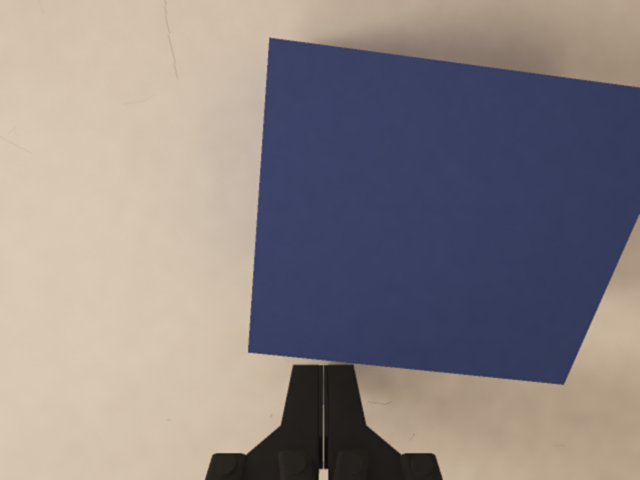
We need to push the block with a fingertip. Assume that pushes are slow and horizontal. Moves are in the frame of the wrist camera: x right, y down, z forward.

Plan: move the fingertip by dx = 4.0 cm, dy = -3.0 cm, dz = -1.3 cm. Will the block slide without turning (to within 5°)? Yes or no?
No
